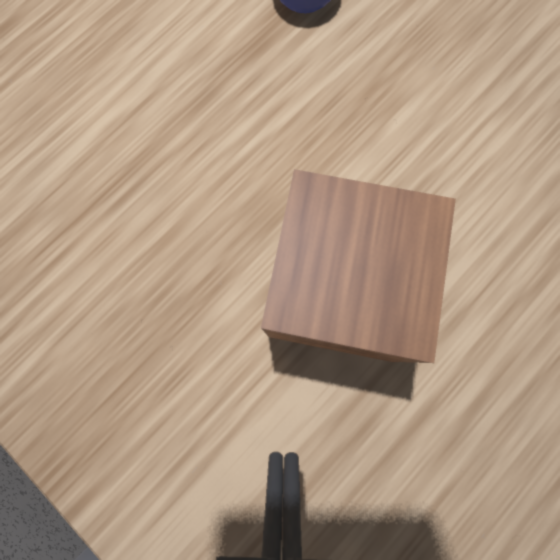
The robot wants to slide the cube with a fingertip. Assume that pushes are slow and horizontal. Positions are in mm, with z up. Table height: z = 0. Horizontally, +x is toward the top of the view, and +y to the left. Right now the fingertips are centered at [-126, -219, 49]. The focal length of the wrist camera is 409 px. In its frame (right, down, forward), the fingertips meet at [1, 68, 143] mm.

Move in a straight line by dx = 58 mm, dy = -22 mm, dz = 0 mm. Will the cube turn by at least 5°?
No.

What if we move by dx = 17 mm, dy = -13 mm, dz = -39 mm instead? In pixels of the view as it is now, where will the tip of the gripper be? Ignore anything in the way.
[312, 408]

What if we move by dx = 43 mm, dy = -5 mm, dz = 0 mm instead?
[296, 348]

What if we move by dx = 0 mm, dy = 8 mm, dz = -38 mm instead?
[265, 450]

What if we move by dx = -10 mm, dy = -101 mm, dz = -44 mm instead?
[511, 471]

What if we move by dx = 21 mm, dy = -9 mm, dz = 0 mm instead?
[307, 410]

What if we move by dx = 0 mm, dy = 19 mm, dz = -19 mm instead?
[235, 460]
